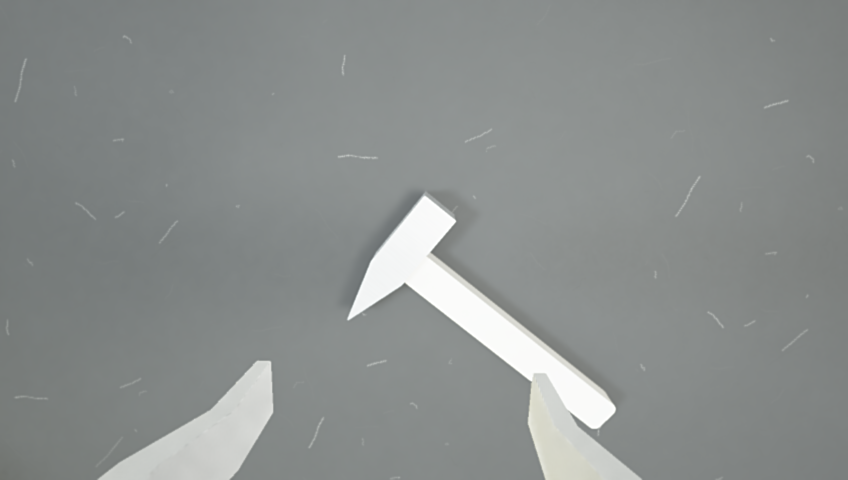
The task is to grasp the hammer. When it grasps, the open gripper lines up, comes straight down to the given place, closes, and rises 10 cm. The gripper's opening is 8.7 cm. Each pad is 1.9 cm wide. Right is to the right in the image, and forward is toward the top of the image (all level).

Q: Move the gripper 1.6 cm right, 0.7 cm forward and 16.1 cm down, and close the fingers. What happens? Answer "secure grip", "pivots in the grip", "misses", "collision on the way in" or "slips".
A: collision on the way in
